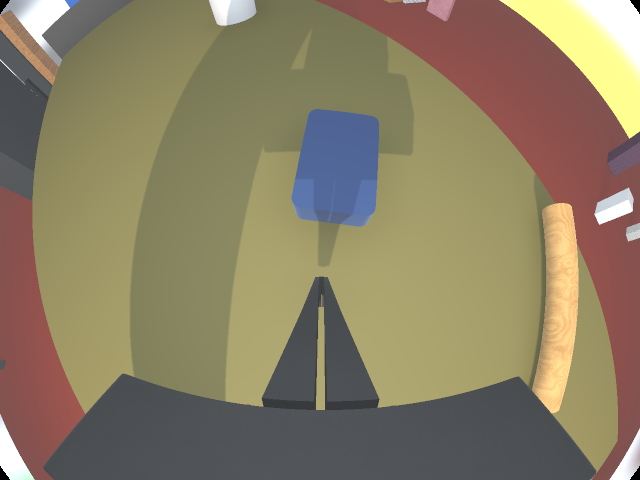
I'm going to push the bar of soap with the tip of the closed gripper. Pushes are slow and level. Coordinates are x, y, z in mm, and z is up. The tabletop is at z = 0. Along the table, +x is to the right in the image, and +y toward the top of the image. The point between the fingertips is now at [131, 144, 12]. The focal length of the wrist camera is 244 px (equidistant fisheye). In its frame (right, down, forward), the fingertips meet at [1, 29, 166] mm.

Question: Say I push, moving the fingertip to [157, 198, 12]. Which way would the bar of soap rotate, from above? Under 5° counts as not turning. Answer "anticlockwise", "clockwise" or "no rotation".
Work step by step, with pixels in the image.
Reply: The push goes from [321, 281] to [355, 207].
In the image, it goes mostly up.
The center of mass is at [338, 164].
The push's line passes right of the center of mass.
Pushing up, right of the center of mass, turns it counterclockwise.
Answer: anticlockwise

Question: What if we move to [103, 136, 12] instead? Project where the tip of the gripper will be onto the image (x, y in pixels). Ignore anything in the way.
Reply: [281, 292]

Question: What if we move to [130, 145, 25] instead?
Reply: [319, 279]
